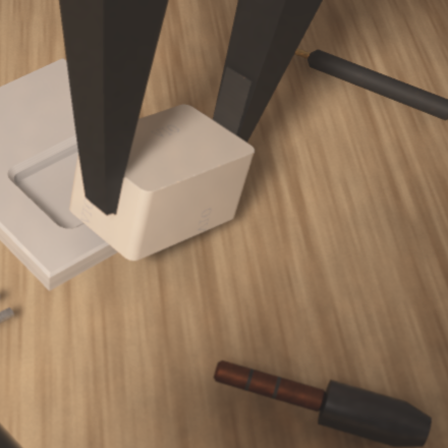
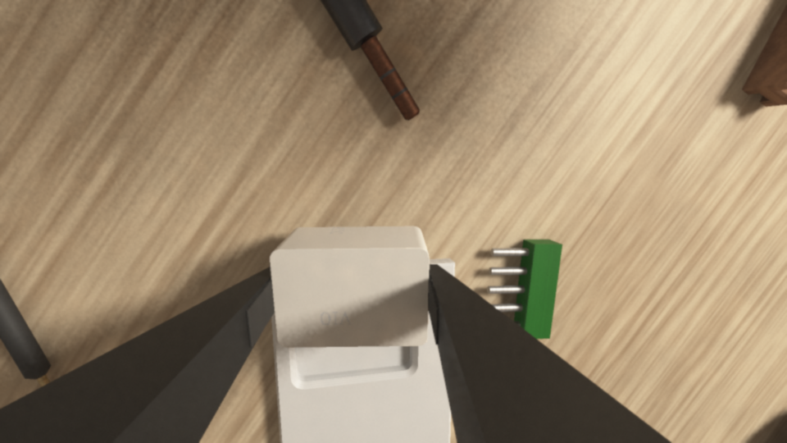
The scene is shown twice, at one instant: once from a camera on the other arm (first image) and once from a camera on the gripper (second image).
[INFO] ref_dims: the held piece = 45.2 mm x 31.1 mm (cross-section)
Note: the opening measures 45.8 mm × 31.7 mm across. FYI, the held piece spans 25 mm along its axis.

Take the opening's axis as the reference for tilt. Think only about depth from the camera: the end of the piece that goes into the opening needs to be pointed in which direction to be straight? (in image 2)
Away from the camera

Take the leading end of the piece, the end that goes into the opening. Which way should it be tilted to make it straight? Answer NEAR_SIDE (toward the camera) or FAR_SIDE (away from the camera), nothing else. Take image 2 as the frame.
FAR_SIDE

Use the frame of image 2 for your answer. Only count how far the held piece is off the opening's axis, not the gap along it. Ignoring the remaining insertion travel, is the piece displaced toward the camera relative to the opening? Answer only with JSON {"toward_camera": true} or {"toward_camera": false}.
{"toward_camera": true}

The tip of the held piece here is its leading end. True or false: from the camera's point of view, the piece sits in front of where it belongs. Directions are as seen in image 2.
True

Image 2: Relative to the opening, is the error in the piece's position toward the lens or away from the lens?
Toward the lens

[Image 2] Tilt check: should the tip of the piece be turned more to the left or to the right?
left

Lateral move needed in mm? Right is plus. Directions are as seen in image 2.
-6.5 mm

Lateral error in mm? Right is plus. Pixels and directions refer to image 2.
6.5 mm

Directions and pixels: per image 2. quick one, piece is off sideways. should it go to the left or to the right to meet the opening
to the left
